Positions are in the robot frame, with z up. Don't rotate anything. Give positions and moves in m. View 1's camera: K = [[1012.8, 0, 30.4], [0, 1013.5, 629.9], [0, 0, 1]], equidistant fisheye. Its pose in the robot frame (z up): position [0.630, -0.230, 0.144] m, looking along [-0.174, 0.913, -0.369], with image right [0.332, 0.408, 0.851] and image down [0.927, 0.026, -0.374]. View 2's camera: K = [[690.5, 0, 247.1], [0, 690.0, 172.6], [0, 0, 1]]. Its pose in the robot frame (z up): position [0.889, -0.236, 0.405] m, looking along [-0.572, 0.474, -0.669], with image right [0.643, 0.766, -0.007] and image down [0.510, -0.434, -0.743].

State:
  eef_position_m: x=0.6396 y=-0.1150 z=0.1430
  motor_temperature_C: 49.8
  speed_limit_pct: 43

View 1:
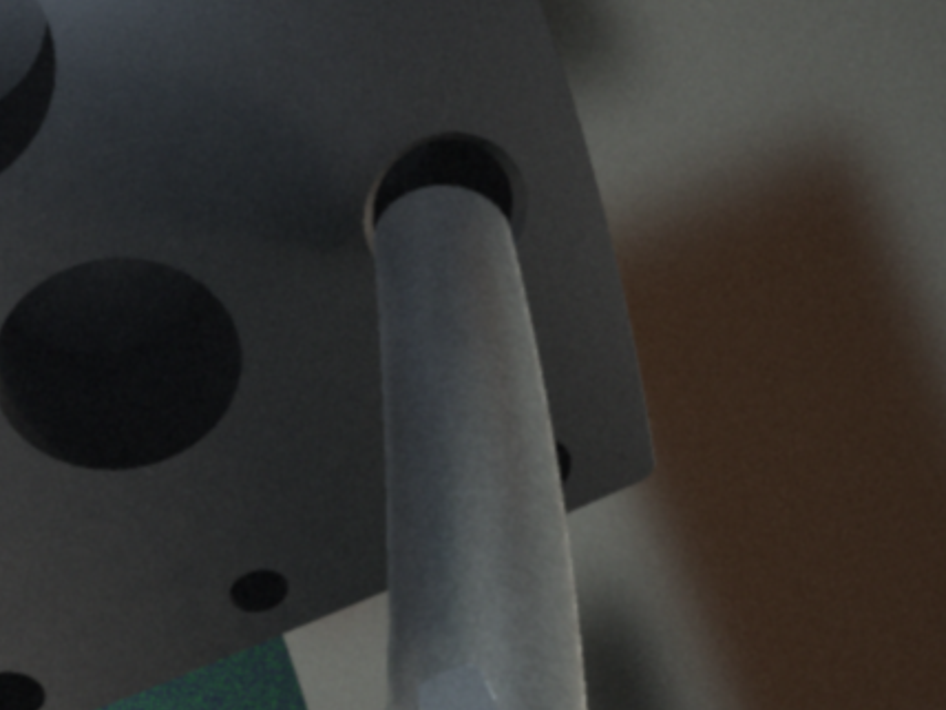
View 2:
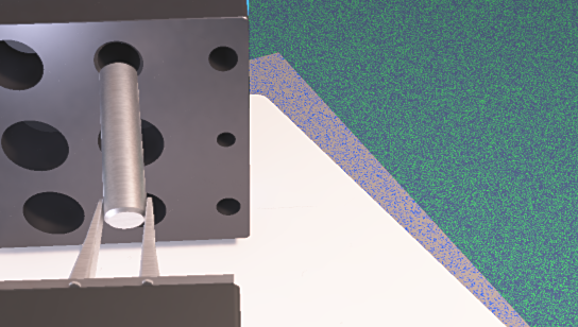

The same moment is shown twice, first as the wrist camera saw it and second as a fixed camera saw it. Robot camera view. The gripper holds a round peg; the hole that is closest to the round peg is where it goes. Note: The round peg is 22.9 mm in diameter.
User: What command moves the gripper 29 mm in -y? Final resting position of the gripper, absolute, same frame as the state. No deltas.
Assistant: x=0.6396 y=-0.1440 z=0.1430
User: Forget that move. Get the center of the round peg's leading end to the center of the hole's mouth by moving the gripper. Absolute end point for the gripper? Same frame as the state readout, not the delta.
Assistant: x=0.6349 y=-0.1111 z=0.1466
